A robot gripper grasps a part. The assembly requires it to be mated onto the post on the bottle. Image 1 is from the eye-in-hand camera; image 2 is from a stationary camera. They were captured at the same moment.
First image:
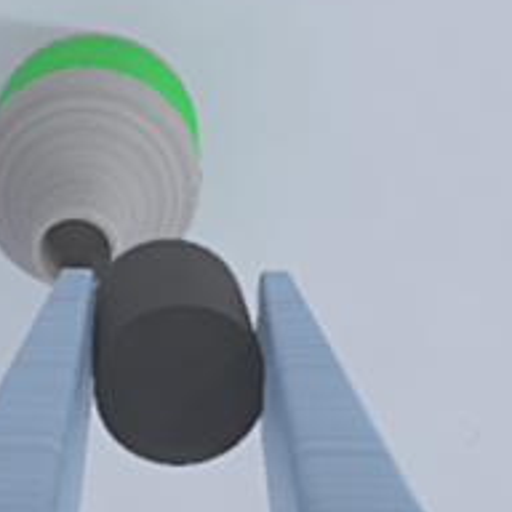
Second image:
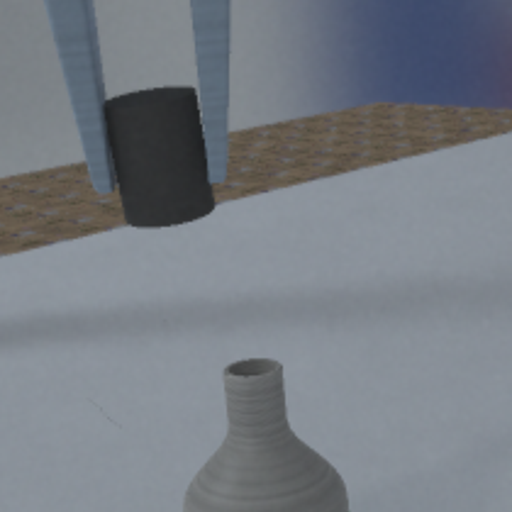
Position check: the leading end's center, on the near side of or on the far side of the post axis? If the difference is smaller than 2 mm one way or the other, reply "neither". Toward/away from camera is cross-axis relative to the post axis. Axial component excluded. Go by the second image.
Near side
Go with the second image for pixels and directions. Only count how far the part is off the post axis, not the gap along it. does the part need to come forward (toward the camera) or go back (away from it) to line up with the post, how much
back, 7 mm
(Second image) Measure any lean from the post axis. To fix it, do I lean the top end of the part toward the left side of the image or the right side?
Right side
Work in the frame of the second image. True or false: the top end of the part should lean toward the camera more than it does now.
False
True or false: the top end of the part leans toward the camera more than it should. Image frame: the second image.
True
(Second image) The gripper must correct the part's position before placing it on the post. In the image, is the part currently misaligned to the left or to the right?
To the left
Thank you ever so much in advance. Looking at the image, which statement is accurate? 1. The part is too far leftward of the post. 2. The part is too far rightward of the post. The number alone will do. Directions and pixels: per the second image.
1
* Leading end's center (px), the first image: [167, 311]
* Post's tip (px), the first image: [75, 253]
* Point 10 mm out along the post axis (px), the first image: [71, 276]
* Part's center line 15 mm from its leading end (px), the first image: [174, 351]
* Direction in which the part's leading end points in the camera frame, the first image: [-0.05, -0.38, 0.93]
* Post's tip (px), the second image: [252, 367]
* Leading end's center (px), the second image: [170, 214]
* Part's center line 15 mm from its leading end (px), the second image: [158, 148]
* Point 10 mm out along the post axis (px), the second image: [248, 328]
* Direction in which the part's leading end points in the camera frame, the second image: [0.14, 0.90, 0.42]
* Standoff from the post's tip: 41 mm
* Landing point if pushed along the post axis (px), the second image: [190, 383]
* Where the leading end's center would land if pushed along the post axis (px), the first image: [168, 211]
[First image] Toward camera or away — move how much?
9 mm away from the camera.
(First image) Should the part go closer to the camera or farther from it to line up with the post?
Farther
